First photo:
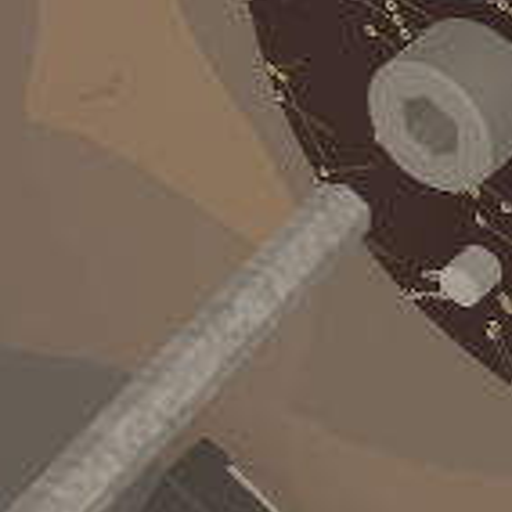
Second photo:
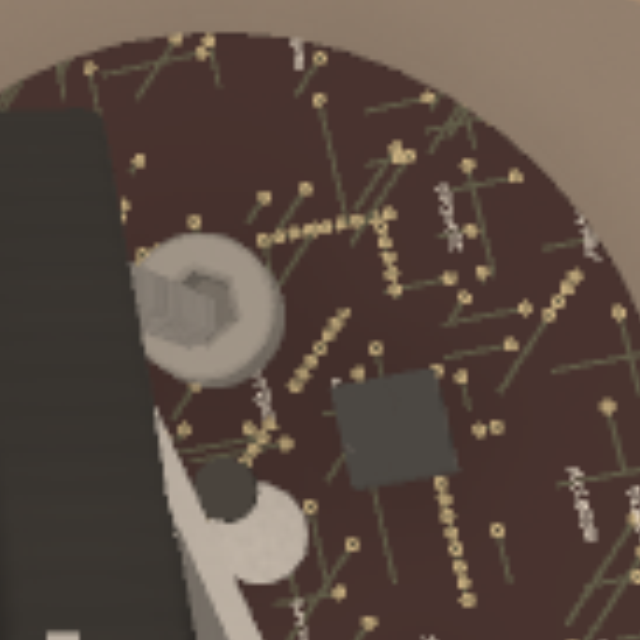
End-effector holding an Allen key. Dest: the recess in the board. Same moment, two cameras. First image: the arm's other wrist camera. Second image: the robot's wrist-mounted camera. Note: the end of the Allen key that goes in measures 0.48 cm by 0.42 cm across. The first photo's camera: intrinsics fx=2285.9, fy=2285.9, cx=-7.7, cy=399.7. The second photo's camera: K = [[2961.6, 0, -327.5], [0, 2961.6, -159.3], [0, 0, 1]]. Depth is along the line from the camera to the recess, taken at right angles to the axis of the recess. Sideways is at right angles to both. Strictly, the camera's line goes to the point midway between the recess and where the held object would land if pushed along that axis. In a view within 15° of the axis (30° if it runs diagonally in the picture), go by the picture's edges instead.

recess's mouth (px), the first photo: [425, 129]
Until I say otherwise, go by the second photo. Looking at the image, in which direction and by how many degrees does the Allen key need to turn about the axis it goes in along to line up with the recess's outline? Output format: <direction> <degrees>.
counterclockwise 8
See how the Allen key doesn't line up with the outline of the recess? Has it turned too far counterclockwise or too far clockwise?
clockwise
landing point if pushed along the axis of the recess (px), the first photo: [445, 120]
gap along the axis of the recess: 12 mm
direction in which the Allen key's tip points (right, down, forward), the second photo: [0.41, 0.24, 0.88]
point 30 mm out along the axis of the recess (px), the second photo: [133, 253]
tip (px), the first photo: [347, 203]
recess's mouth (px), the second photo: [199, 305]
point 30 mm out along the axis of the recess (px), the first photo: [165, 349]
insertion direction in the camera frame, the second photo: [0.32, 0.26, 0.91]
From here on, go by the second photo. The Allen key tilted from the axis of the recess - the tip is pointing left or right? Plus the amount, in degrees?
6° right
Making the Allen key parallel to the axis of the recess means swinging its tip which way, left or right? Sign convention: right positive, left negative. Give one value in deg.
-6
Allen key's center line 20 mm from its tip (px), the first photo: [180, 379]
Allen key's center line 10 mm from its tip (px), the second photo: [154, 304]
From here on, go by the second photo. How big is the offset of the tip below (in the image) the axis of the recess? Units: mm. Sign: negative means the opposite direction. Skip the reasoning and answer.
2
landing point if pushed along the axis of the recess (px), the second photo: [212, 335]
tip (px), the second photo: [189, 317]
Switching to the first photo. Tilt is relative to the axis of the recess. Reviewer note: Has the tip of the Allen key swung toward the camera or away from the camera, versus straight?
The tip has swung 2° toward the camera.
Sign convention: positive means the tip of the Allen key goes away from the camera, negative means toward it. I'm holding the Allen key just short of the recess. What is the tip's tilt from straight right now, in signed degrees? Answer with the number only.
-2
